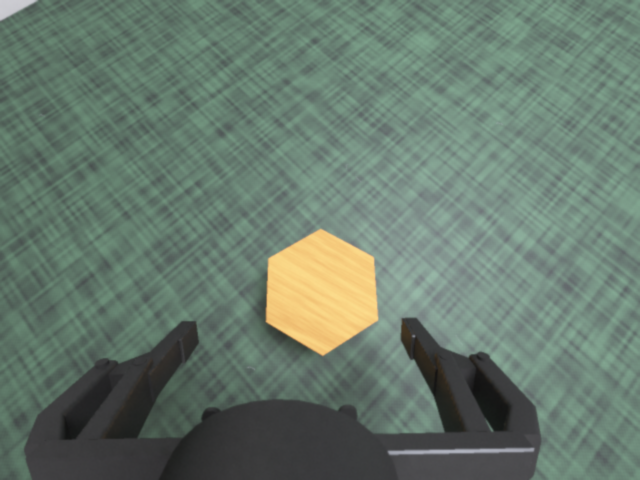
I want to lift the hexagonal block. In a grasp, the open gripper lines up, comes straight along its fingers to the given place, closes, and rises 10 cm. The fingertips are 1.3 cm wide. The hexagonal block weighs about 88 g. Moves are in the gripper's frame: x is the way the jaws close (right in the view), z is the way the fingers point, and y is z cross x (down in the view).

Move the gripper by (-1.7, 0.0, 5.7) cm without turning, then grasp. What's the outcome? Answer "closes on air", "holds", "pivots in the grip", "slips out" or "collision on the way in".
collision on the way in

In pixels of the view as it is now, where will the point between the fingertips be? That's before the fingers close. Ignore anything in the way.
(280, 288)
